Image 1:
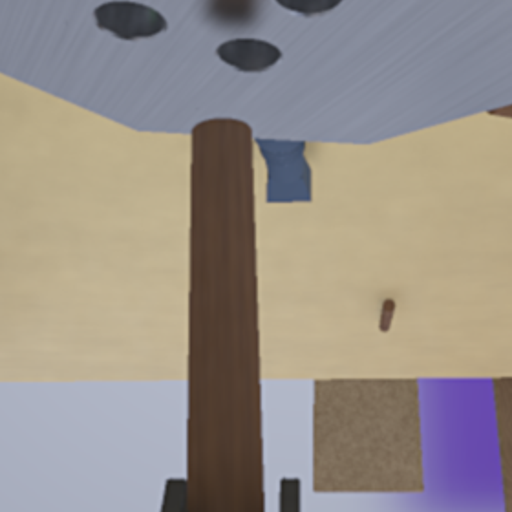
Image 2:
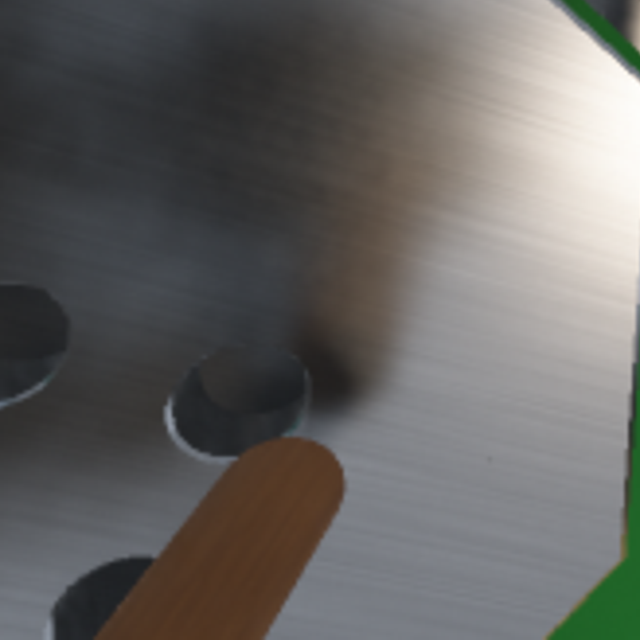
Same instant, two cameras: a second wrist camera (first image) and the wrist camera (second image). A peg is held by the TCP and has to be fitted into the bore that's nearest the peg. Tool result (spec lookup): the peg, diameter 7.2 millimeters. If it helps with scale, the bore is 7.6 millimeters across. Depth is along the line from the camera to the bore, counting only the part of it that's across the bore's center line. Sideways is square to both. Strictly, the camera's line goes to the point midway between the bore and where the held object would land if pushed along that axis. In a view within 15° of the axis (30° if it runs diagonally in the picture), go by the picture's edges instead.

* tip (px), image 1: [221, 132]
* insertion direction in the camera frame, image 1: [0.00, -0.89, 0.46]
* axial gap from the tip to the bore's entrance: 8.3 mm

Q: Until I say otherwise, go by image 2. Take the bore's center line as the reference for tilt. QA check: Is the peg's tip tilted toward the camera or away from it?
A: The tip is tilted 3° away from the camera.
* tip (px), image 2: [278, 496]
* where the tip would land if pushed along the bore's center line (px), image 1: [226, 71]

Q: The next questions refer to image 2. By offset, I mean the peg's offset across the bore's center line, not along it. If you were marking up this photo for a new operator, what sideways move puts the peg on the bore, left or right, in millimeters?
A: Left, 4.8 mm

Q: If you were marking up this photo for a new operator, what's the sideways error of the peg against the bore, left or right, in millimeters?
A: Right, 4.8 mm
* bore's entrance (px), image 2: [239, 402]
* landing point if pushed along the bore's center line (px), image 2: [309, 431]

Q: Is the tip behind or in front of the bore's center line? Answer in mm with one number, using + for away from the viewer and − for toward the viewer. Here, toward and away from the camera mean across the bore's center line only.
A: +0.8

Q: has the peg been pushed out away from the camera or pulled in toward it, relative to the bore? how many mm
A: pushed out away from the camera, 0.8 mm
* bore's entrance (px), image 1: [248, 55]

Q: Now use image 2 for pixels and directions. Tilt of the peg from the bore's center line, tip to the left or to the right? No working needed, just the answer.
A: right

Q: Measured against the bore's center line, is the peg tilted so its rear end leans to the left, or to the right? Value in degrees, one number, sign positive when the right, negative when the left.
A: -5
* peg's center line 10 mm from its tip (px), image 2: [222, 580]
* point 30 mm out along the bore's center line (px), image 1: [233, 313]

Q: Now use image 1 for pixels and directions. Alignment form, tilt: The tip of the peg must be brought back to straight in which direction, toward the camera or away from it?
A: The tip must be brought back 3° toward the camera.

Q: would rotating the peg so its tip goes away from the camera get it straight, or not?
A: no
